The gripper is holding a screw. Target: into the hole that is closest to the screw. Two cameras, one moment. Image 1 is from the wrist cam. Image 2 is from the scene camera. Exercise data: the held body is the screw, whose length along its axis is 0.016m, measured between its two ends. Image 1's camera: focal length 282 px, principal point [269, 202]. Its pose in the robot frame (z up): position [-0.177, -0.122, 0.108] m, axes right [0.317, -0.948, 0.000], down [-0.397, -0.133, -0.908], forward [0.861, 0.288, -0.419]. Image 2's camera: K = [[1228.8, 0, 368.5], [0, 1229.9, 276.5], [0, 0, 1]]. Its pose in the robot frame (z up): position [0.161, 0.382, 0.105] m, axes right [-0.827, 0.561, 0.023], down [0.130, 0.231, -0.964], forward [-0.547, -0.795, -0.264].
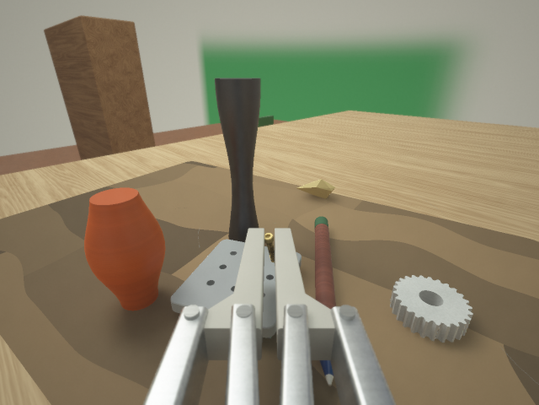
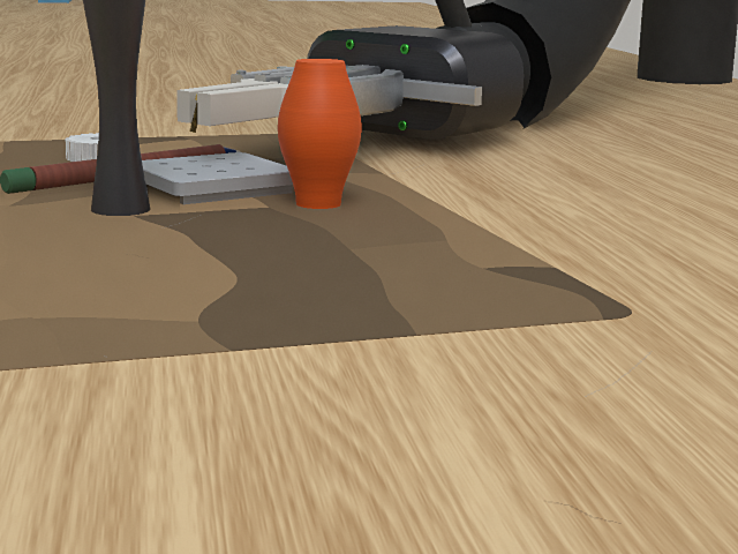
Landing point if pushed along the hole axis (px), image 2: [192, 160]
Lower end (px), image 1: [273, 260]
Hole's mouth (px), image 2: [192, 161]
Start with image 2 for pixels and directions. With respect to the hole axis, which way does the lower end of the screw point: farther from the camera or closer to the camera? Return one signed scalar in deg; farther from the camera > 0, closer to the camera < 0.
-0.4
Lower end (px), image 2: [192, 131]
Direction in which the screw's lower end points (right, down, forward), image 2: [-0.27, 0.94, 0.21]
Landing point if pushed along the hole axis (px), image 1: [273, 280]
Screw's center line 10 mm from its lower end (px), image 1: [270, 245]
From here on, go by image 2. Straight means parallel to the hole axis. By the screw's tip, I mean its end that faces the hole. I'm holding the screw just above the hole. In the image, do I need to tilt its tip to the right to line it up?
Yes
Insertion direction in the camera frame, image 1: [0.00, 0.91, 0.42]
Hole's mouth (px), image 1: [269, 277]
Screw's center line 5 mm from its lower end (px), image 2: [195, 120]
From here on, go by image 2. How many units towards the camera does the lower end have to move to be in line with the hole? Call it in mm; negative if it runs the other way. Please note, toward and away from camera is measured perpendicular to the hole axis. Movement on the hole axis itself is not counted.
2.9
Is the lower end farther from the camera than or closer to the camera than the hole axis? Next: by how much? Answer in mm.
2.9 mm farther
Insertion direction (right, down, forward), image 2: [-0.02, 0.96, 0.26]
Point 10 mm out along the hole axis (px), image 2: [192, 137]
